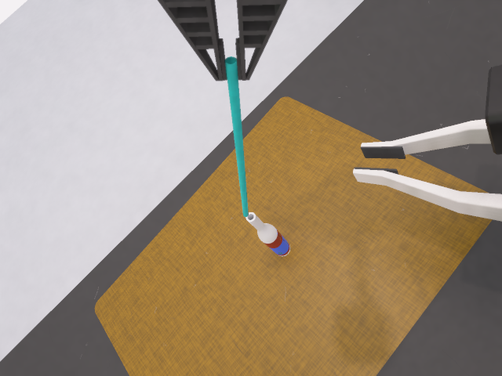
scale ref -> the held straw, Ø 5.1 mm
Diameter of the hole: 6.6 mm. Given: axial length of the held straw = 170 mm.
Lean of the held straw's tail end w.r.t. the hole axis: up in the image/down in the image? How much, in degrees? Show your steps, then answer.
Tip at (245, 214)
50 mm back along its center line: (243, 190)
If it were straight, that would be at (224, 193)
The difference has a component of 2.0 px up in the image
At about 1.14 px/mm, that's 2.0 / 1.14 = 1.8 mm
Its tail end leans asin(1.8 / 50) = 2° that way, so its tip points down in the image
Answer: Up, 2°

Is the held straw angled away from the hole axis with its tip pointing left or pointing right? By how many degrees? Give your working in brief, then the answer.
Tip at (245, 214)
50 mm back along its center line: (243, 190)
If it were straight, that would be at (224, 193)
The difference has a component of 18.2 px right
At about 1.18 px/mm, that's 18.2 / 1.18 = 15.4 mm
Its tail end leans asin(15.4 / 50) = 18° that way, so its tip points left
Answer: Left, 18°

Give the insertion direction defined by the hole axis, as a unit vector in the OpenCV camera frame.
[0.33, 0.41, 0.85]

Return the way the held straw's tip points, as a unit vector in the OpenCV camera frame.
[0.02, 0.47, 0.88]

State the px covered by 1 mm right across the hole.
1.0

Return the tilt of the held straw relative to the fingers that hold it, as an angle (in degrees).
0°

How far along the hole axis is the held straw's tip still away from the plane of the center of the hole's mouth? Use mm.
12.7 mm

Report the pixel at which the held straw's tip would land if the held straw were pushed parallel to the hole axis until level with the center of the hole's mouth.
(250, 218)
